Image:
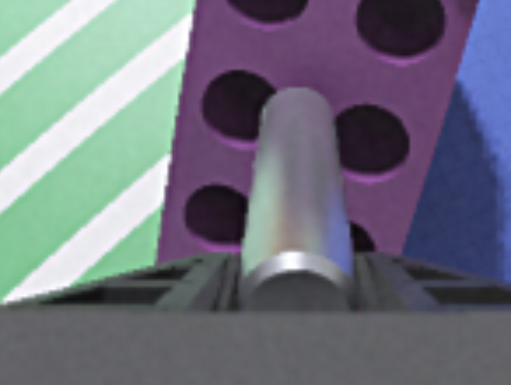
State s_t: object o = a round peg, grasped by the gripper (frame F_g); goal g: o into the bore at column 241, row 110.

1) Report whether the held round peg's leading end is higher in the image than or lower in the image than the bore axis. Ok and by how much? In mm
2.4 mm higher
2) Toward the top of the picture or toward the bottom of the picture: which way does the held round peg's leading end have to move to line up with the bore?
Down
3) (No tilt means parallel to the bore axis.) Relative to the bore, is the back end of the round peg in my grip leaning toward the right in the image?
Yes
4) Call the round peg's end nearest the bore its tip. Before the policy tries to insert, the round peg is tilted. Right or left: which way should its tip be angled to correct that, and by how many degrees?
Right, 11 degrees
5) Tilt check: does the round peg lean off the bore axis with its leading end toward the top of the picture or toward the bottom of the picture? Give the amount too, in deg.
4° down
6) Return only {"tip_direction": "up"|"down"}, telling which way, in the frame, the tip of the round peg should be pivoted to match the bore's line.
{"tip_direction": "up"}
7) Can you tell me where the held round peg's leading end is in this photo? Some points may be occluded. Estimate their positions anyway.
[297, 120]
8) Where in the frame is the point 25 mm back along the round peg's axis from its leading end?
[297, 153]
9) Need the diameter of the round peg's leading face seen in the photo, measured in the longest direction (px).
59
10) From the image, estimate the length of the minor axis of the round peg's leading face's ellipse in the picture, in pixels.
56
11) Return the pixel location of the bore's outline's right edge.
[282, 112]
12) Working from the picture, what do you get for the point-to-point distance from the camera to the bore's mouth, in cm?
21.7 cm
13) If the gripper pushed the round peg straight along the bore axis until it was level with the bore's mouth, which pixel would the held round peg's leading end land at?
[305, 105]
